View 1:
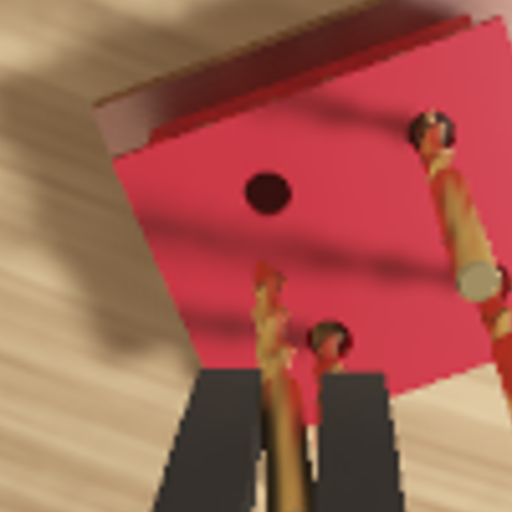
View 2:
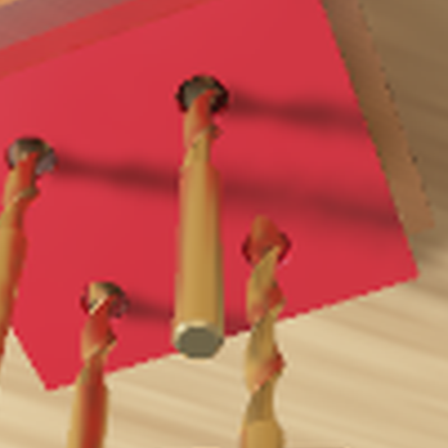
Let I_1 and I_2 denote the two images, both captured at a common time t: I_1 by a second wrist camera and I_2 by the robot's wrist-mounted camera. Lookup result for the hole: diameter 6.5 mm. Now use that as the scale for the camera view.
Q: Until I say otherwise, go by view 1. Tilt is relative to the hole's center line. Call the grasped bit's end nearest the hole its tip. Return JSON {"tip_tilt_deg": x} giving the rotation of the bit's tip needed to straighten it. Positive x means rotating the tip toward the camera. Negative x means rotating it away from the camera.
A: {"tip_tilt_deg": 3}
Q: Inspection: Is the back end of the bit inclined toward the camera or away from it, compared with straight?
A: The back end is inclined 3° toward the camera.
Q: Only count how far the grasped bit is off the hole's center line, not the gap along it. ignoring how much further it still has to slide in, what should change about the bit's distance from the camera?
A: make it closer
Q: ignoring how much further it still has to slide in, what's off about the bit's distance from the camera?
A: it's too far
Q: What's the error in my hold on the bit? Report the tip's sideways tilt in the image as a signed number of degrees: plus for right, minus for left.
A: -3°
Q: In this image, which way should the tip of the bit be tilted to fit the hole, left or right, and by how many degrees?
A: Right, 3 degrees
